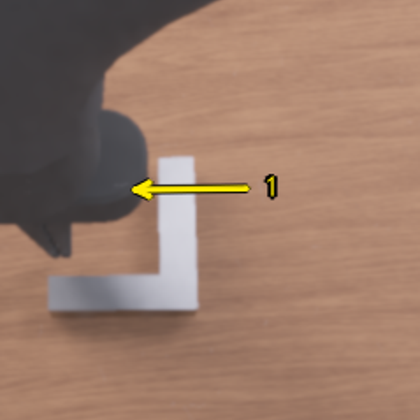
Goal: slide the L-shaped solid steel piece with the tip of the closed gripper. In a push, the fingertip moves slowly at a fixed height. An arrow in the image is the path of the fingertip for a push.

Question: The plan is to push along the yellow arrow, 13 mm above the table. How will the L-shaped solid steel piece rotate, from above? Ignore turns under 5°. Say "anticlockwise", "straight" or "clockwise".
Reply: anticlockwise

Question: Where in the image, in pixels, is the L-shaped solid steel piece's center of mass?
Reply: (148, 261)

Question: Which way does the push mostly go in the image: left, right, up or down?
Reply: left
